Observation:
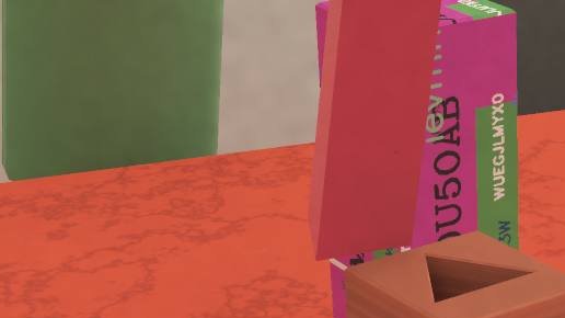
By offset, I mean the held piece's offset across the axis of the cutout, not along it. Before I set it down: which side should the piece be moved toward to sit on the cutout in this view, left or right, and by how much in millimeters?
Right, 14.4 millimeters
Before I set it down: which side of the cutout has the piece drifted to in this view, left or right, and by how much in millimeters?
Left, 14.4 millimeters
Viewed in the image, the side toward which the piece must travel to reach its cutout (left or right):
Right
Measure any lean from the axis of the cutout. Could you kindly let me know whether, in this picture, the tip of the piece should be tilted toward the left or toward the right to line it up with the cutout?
The tip should be tilted toward the right.
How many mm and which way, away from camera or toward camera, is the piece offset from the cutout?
9.1 mm away from the camera.
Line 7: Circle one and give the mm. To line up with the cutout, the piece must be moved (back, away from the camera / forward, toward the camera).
Forward, toward the camera, 9.1 mm
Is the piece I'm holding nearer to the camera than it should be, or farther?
It's farther than it should be.
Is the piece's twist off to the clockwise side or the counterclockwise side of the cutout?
counterclockwise
